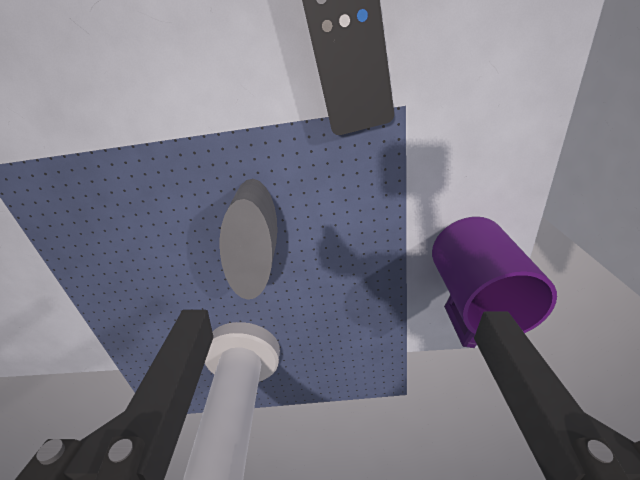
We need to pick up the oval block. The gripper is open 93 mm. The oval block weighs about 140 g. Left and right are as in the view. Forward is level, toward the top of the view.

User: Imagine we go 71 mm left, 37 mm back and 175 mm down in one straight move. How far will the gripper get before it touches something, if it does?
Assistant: All the way
